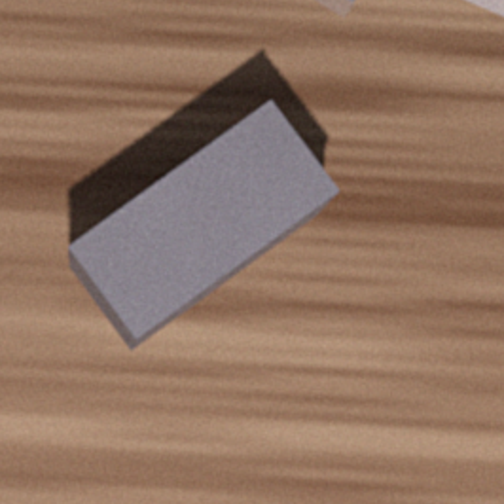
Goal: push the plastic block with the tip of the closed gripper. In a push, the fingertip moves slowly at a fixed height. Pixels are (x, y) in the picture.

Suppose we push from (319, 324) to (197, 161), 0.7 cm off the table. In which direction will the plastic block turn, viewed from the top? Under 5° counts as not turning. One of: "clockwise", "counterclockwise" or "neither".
counterclockwise

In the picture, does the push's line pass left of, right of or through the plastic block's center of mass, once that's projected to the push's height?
Right of it

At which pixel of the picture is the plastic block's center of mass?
(198, 230)
